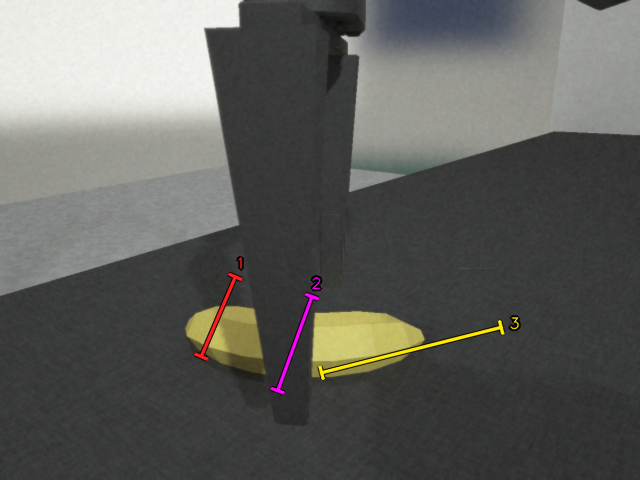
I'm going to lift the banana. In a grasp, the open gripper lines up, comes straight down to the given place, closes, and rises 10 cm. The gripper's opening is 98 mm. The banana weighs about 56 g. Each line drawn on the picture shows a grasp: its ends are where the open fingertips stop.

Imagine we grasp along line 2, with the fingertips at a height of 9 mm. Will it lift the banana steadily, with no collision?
Yes.
